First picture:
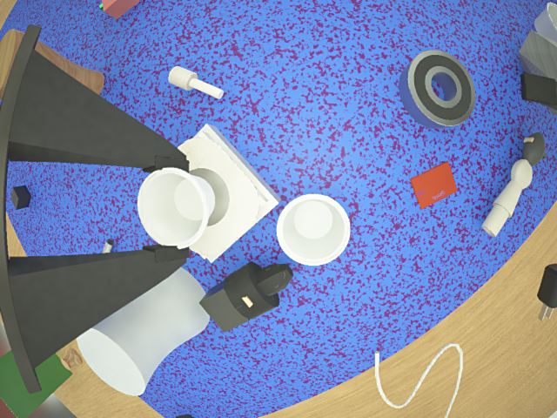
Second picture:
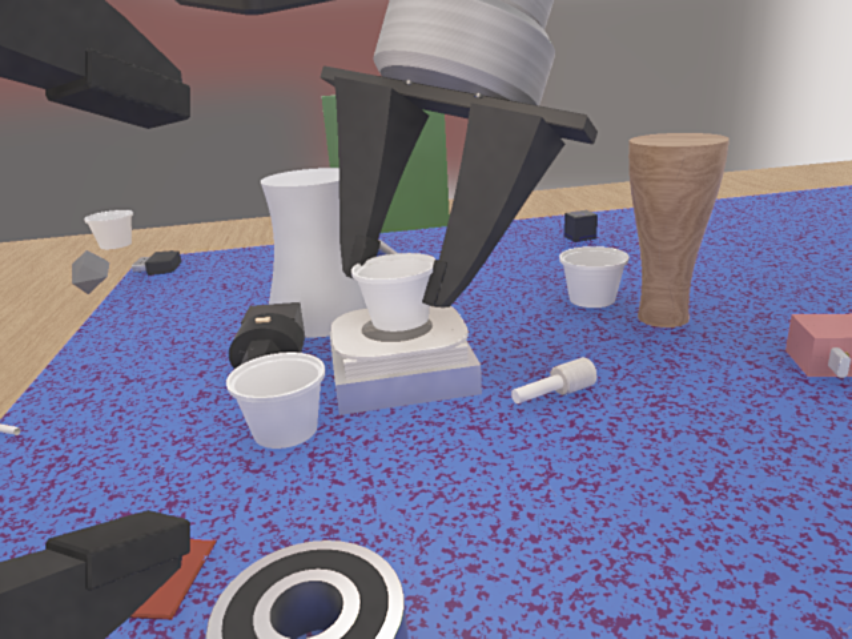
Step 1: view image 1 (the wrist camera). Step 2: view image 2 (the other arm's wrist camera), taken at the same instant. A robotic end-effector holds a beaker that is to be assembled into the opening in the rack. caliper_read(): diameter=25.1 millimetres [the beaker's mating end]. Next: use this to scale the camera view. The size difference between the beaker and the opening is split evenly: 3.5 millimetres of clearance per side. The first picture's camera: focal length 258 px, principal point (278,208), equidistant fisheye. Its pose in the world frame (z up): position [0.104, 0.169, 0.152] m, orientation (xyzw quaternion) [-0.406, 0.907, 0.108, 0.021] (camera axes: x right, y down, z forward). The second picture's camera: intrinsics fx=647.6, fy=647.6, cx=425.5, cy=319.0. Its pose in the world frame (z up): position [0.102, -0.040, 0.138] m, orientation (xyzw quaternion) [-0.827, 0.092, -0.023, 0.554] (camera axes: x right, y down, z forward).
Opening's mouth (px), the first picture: (201,197)
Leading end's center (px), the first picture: (193,199)
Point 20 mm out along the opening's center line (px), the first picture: (184,203)
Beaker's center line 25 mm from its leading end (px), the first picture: (170,209)
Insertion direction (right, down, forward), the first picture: [0.13, -0.18, 0.98]
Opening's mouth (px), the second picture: (397,327)
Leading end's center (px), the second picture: (400,320)
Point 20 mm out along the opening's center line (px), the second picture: (393,285)
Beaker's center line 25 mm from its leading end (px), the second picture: (394,267)
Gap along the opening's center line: 1.8 mm
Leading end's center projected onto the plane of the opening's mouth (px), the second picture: (401,323)
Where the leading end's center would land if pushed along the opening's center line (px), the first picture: (194,198)

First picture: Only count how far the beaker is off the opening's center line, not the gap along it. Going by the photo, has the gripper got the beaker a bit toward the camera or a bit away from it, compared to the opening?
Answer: A bit away from the camera, 4.0 mm.

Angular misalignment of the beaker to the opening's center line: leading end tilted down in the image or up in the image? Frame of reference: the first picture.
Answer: Up
